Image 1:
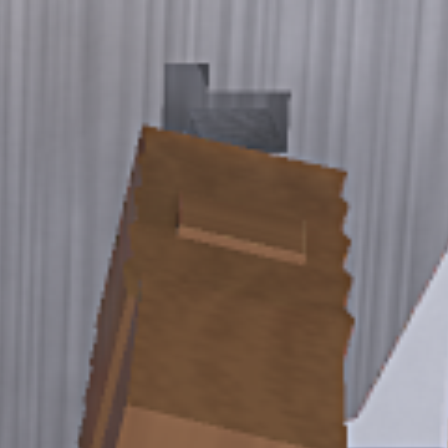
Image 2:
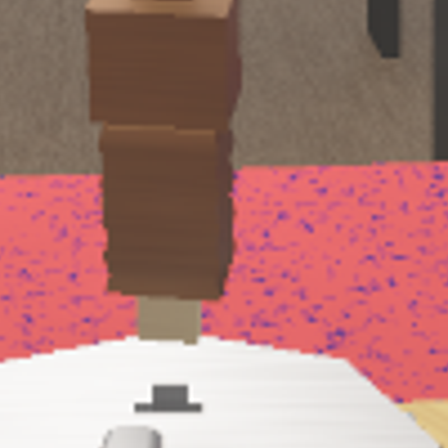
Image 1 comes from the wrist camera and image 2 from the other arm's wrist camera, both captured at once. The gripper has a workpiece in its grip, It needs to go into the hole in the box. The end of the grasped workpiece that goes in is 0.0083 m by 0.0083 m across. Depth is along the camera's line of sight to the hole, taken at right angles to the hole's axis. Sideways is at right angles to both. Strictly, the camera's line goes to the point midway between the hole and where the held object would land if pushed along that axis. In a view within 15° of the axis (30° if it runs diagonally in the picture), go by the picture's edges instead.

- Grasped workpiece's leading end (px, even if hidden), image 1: [222, 196]
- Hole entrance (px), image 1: [225, 121]
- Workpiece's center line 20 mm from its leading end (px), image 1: [214, 326]
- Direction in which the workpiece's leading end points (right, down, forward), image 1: [0.17, -0.30, 0.94]
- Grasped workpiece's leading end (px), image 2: [173, 325]
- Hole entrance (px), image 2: [169, 398]
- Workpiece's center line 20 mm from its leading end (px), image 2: [169, 195]
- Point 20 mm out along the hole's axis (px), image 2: [166, 260]
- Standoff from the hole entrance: 11.6 mm
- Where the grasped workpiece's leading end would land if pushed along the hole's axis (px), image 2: [175, 405]
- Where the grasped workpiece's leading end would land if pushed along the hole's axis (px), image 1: [198, 131]

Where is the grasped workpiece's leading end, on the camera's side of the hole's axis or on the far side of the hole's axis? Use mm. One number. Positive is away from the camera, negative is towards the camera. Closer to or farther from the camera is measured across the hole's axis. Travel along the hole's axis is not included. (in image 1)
0.0

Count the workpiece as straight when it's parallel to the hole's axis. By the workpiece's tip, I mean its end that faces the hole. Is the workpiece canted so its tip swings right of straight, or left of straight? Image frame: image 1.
Right

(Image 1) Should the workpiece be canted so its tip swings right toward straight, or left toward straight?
Left

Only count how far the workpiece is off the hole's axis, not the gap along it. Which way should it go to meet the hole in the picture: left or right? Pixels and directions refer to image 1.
Right

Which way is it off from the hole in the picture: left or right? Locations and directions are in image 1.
Left

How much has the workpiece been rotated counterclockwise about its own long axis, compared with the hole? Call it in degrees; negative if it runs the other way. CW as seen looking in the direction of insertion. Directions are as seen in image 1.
-10

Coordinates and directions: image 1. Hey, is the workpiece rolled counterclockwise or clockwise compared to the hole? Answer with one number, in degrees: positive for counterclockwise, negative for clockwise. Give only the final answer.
-10

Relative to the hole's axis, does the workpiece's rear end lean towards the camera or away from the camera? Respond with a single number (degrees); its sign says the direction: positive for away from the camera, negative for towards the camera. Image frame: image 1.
-4

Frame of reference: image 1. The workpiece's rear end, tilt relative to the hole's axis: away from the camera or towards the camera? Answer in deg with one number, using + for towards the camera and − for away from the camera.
+4
